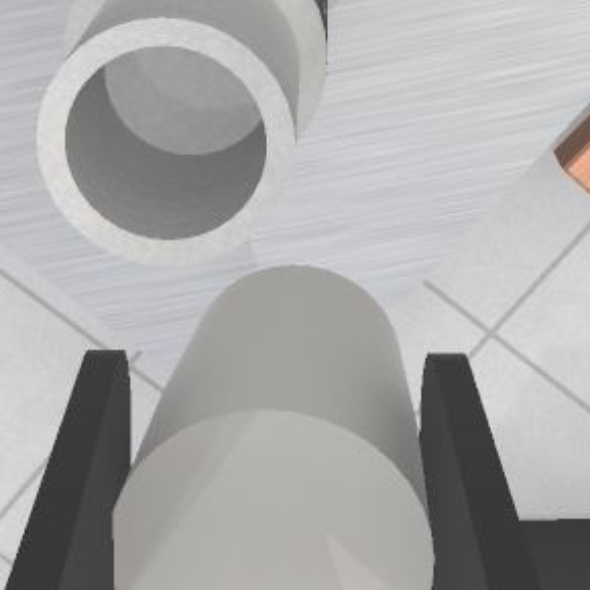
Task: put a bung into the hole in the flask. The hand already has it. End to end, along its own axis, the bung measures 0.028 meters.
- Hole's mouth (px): (165, 144)
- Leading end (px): (295, 363)
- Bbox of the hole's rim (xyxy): [64, 46, 266, 239]
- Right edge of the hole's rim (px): (265, 162)
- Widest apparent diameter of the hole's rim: 203 px
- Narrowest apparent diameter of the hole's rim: 192 px
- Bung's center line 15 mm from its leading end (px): (283, 457)
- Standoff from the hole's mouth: 3.16 cm
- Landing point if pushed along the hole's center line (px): (301, 223)
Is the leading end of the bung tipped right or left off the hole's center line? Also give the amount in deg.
2 degrees right
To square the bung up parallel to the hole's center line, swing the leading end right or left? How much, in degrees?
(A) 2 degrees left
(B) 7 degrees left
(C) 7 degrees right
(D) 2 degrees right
A
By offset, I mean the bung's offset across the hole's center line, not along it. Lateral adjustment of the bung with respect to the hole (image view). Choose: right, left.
Left
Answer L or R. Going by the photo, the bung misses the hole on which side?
R
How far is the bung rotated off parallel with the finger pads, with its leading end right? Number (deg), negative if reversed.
4
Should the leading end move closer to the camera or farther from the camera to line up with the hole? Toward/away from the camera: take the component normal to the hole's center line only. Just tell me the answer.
Closer
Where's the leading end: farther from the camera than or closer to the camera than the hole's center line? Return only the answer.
Farther
